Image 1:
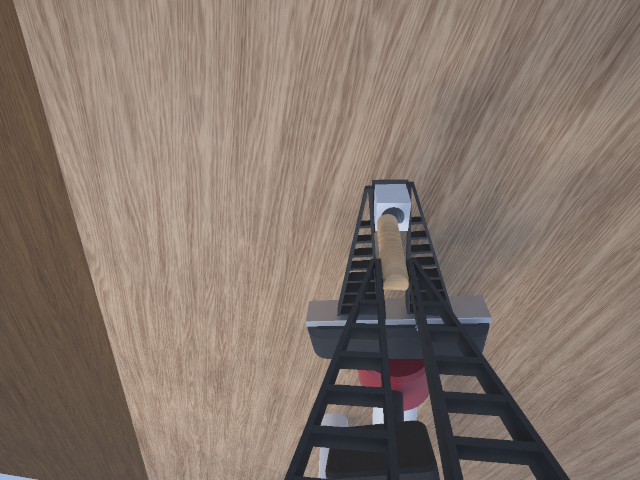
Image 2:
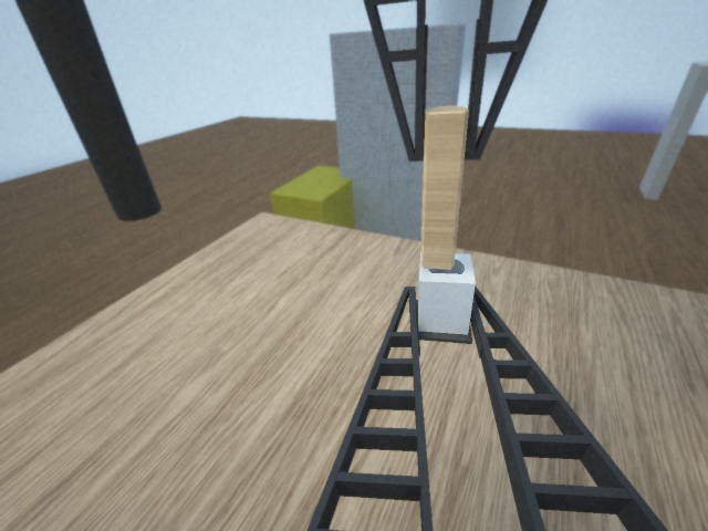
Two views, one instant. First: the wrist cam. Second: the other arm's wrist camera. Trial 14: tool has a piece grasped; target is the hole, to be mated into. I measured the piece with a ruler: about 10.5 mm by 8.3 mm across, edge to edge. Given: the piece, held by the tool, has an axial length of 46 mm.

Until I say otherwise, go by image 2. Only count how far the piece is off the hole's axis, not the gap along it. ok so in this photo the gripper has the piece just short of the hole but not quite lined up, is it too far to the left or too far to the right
too far to the left
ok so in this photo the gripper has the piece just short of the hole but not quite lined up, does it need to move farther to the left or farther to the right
farther to the right
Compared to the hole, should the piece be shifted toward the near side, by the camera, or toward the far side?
Toward the far side, 2 mm.
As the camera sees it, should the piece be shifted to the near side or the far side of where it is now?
the far side
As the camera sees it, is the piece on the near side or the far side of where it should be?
the near side
